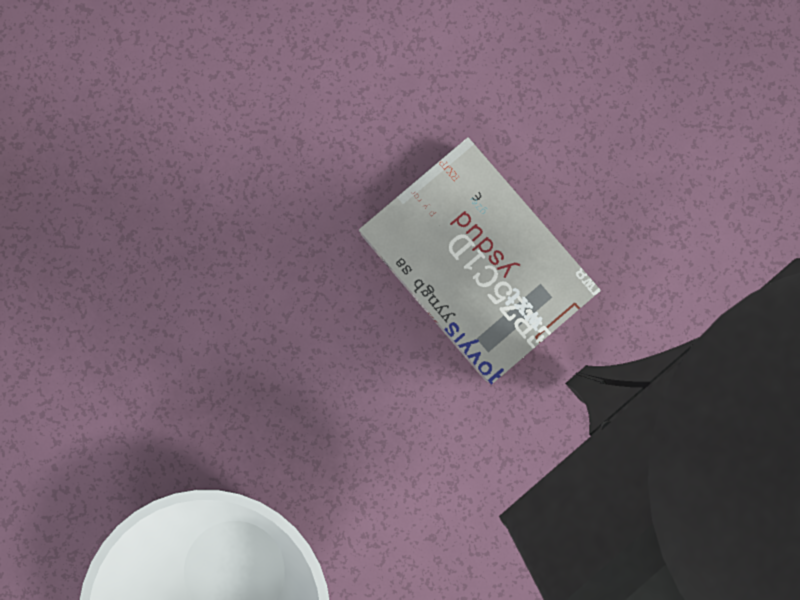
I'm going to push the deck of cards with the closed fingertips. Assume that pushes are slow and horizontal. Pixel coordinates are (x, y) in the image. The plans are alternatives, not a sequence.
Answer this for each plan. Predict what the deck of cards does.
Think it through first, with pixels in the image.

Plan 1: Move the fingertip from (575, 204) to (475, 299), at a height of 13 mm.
Center of mass: (476, 262)
Looking along the push, its line passes 11 mm left of the center of mass.
Pushing on the left turns it clockwise.
Answer: It slides, and turns clockwise by about 25° (seen from above).

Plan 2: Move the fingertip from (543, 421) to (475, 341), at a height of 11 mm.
Center of mass: (476, 262)
Looking along the push, its line passes 23 mm left of the center of mass.
Pushing on the left turns it clockwise.
Answer: It slides, and turns clockwise by about 10° (seen from above).

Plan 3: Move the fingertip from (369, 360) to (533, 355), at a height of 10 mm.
Center of mass: (476, 262)
Looking along the push, its line passes 40 mm right of the center of mass.
Pushing on the right turns it counterclockwise.
Answer: It slides, and turns counterclockwise by about 30° (seen from above).

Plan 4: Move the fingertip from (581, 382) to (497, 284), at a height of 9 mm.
Center of mass: (476, 262)
The line of the push goes through the center of mass.
That leaves almost no lever to turn it.
Answer: It slides along with almost no turn.

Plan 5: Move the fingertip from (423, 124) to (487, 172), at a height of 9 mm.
Center of mass: (476, 262)
Looking along the push, its line passes 33 mm left of the center of mass.
Pushing on the left turns it clockwise.
Answer: It slides, and turns clockwise by about 15° (seen from above).

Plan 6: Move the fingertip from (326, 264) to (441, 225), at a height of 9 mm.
Center of mass: (476, 262)
Looking along the push, its line passes 19 mm left of the center of mass.
Pushing on the left turns it clockwise.
Answer: It slides, and turns clockwise by about 30° (seen from above).

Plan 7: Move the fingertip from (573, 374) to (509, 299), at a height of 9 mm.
Center of mass: (476, 262)
The line of the push goes through the center of mass.
That leaves almost no lever to turn it.
Answer: It slides along with almost no turn.

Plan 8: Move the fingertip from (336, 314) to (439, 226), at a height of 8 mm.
Center of mass: (476, 262)
Looking along the push, its line passes 22 mm left of the center of mass.
Pushing on the left turns it clockwise.
Answer: It slides, and turns clockwise by about 30° (seen from above).
